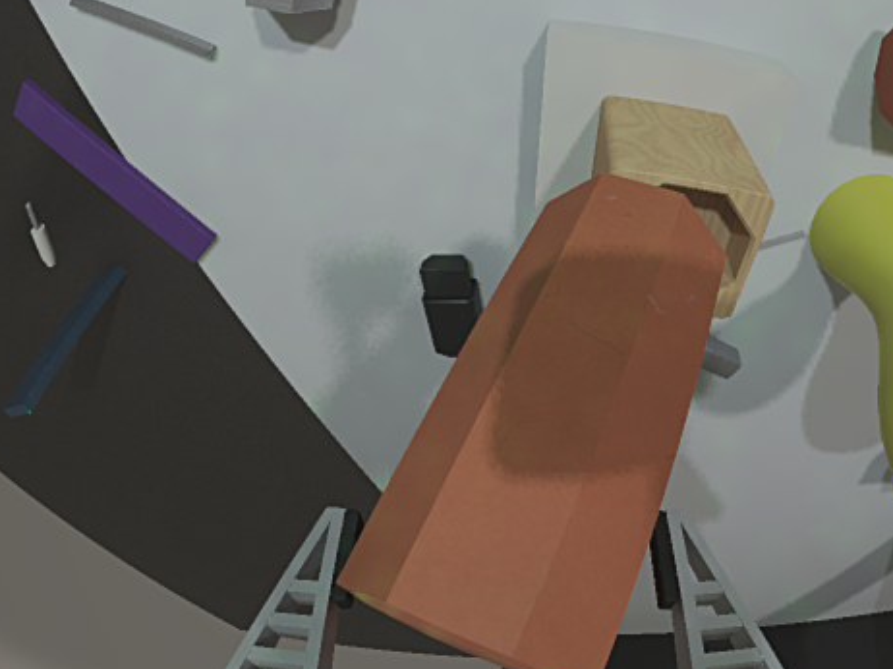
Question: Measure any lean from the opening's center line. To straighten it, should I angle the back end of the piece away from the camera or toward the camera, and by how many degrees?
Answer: Toward the camera, 2.9 degrees

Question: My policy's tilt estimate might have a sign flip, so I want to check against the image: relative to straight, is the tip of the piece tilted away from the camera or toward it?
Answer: The tip is tilted toward the camera.

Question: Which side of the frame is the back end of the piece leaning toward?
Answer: Left

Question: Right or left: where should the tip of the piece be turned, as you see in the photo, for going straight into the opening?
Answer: left

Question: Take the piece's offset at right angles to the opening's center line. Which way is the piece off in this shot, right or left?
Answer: It's off to the left.

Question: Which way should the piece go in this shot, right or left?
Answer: It should go right.

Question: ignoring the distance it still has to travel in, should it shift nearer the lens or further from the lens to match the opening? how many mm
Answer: further from the lens, 20.8 mm

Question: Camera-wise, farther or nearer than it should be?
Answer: Nearer

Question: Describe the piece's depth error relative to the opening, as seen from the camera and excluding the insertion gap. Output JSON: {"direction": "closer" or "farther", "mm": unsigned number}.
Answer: {"direction": "closer", "mm": 20.8}
